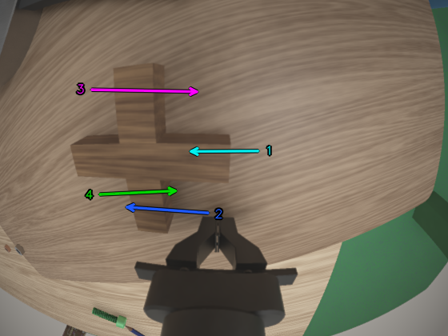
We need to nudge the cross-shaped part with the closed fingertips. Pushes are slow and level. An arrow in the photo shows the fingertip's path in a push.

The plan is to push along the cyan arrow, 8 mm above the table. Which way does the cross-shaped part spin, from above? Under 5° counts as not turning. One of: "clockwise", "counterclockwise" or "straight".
straight
